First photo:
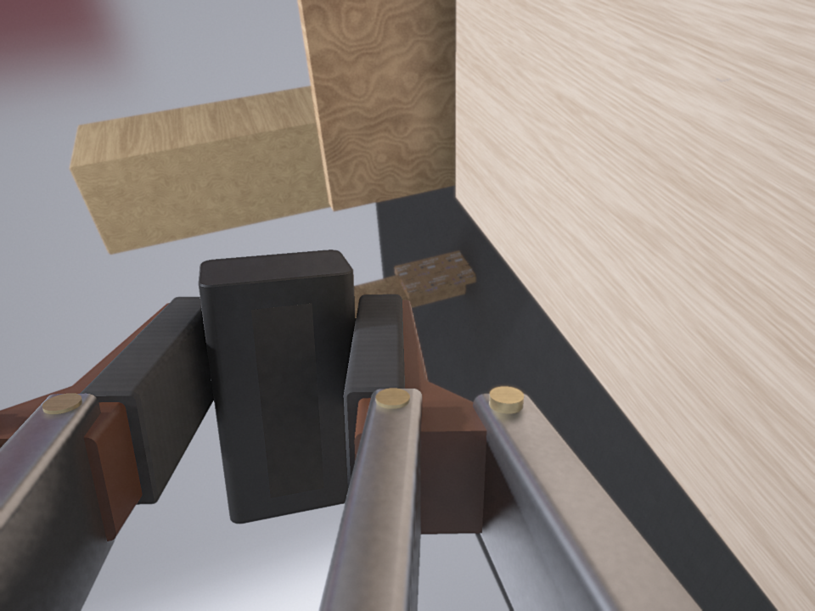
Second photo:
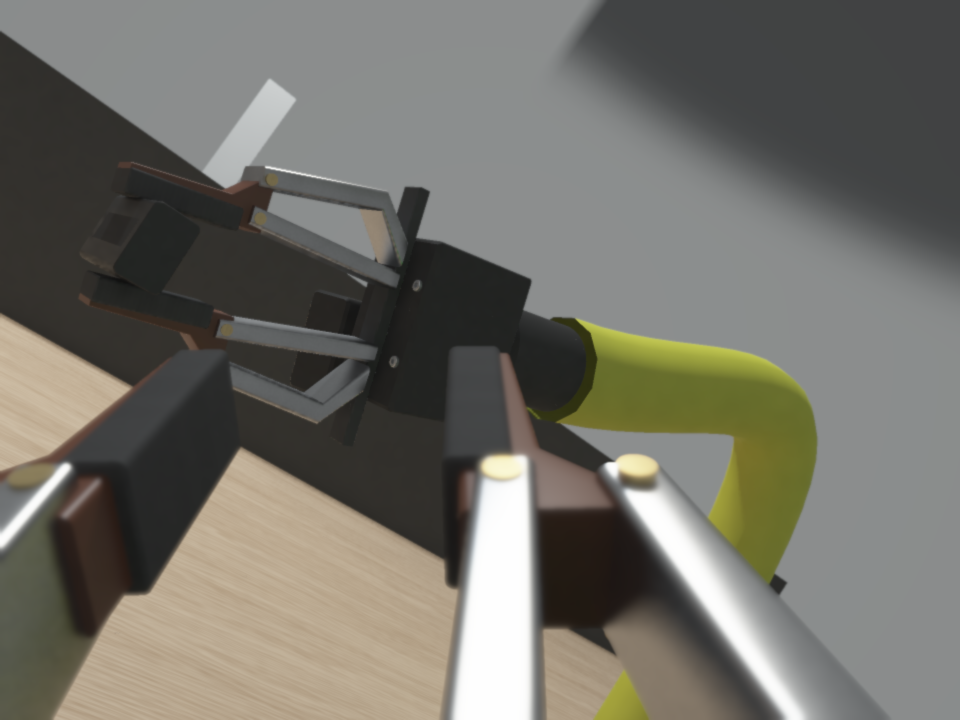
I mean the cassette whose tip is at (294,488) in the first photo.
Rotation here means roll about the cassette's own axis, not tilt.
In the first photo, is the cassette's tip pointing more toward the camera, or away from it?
away
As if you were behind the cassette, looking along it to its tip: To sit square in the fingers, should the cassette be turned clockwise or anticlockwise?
clockwise
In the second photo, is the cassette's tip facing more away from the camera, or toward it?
toward
